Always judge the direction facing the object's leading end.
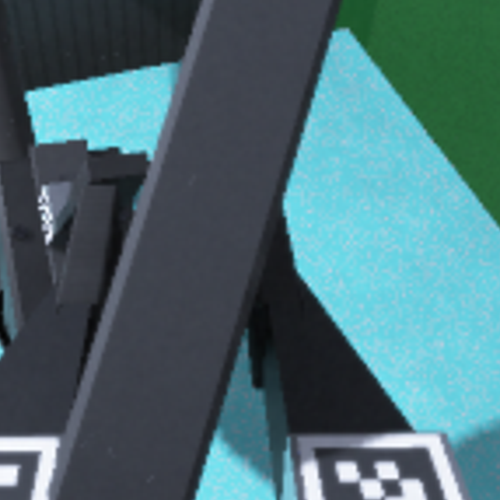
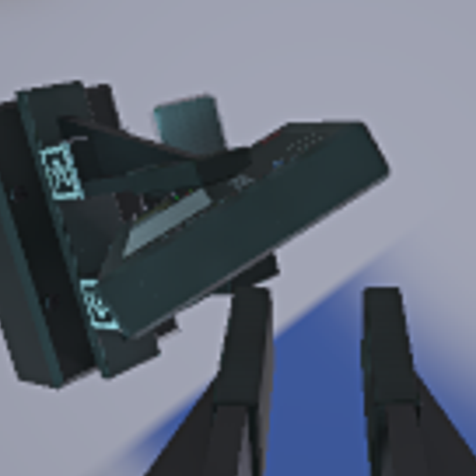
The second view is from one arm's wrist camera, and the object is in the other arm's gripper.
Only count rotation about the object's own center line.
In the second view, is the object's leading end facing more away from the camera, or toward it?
toward

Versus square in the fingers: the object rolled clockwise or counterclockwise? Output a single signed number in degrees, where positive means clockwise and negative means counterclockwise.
-18

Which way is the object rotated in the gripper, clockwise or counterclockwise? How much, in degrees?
18° counterclockwise
